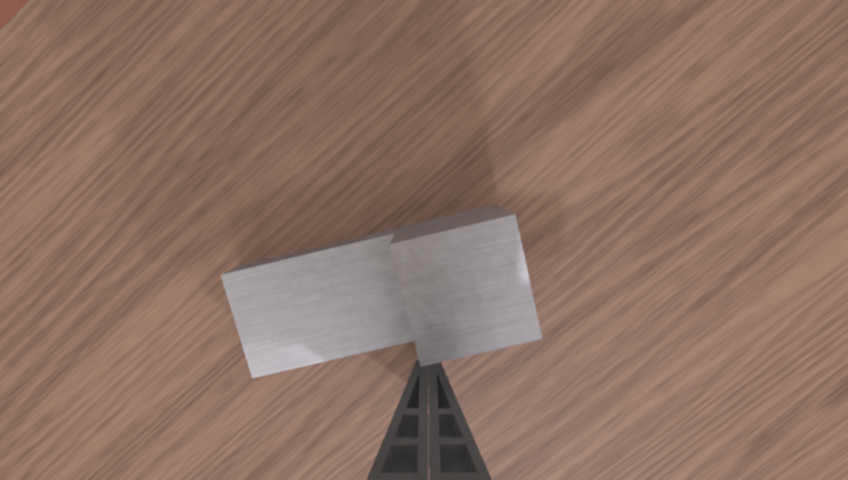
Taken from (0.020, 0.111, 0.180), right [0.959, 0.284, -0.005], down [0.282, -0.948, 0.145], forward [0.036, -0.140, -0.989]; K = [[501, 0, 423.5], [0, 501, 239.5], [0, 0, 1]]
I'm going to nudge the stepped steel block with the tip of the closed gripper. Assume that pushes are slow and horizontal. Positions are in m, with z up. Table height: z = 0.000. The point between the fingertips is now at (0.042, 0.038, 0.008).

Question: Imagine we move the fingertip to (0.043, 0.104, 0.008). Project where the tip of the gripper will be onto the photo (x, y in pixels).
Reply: (485, 206)

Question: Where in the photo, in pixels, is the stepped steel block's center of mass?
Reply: (406, 287)

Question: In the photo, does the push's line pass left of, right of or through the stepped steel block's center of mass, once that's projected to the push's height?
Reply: Right of it

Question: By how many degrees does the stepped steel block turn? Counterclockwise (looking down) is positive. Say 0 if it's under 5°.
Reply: 39

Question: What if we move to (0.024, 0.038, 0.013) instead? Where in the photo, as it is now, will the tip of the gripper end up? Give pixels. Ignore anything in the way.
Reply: (379, 374)

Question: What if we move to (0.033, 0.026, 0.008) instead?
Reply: (395, 404)

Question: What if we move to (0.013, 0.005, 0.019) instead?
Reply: (321, 458)
